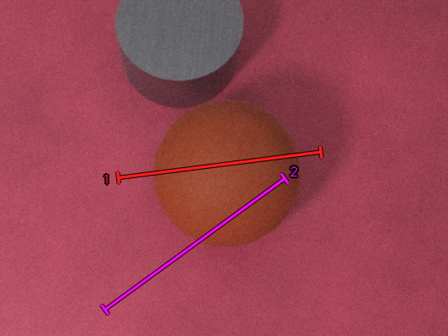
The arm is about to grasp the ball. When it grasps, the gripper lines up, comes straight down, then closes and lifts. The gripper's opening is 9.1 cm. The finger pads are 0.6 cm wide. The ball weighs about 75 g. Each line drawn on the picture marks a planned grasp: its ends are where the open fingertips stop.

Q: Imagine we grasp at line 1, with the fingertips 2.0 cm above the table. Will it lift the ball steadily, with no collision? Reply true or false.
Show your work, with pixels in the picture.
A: Open fingertips: (118, 177) and (320, 151)
Way in: clear.
The fingers overlap it by 4.1 cm from their tips.
Width at the pads: 6.1 cm
Once gripped, the pads press on it about 10° from head-on.
Weight: about 75 g
Center of mass: (226, 173), 0.7 cm horizontally from the middle of where it's gripped
The pads can hold that.
Answer: true
